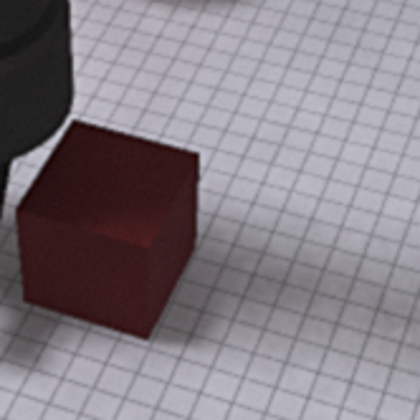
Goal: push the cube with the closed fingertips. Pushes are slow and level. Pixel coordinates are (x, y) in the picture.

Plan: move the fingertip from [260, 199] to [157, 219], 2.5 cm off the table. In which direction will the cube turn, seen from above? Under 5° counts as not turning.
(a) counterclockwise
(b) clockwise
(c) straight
a
